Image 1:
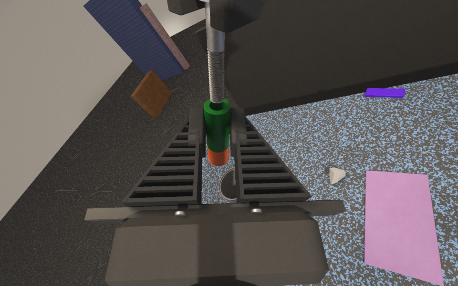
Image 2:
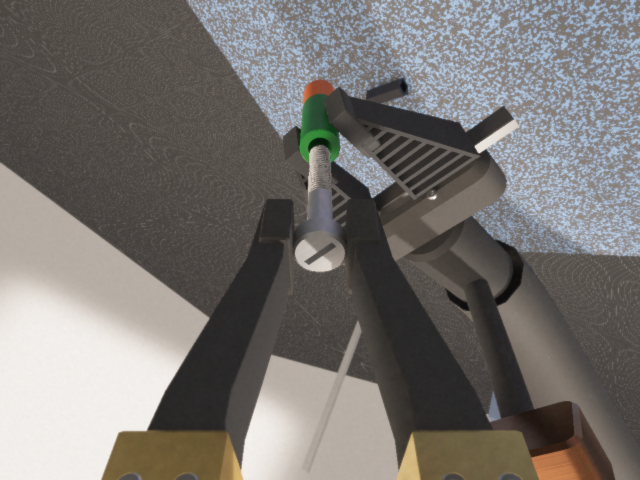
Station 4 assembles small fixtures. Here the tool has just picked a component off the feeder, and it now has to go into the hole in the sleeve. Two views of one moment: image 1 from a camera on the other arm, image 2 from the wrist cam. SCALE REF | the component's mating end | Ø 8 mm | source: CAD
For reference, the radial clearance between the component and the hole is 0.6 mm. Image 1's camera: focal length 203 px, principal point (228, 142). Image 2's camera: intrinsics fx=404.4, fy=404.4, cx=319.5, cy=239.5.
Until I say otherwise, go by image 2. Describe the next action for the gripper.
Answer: It's lined up and straight, so push it straight in.
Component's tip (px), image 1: (217, 99)
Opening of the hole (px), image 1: (217, 105)
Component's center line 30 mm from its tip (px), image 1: (215, 45)
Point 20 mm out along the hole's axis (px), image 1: (216, 74)
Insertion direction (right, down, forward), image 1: [-0.03, 0.64, 0.77]
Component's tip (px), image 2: (319, 154)
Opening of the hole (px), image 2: (319, 148)
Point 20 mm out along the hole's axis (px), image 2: (319, 176)
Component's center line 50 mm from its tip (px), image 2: (319, 242)
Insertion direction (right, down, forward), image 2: [0.00, -0.66, 0.75]
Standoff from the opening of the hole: 0.4 cm
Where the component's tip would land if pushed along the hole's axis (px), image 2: (319, 148)
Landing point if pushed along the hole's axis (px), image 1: (217, 105)
